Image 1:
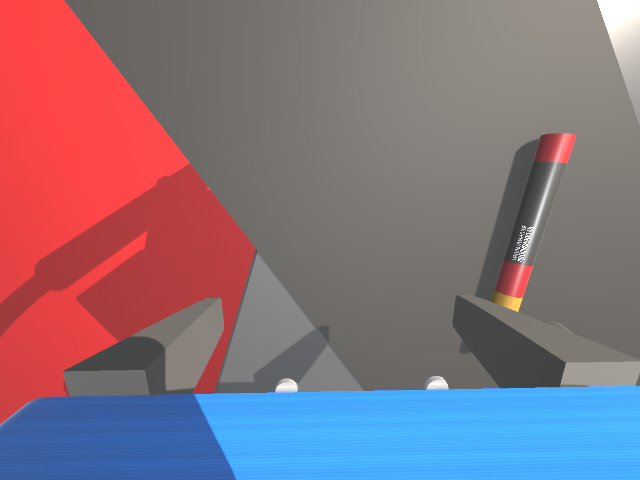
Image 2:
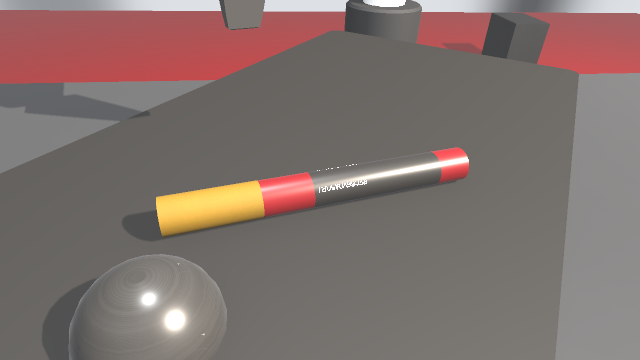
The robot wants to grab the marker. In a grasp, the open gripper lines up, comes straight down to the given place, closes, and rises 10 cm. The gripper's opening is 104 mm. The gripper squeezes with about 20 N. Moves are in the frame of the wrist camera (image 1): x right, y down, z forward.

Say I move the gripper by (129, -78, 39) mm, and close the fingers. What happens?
It's held firmly, and lifts cleanly.

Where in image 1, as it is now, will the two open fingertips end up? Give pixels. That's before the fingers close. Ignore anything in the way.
(462, 164) and (632, 163)

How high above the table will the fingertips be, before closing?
7 mm
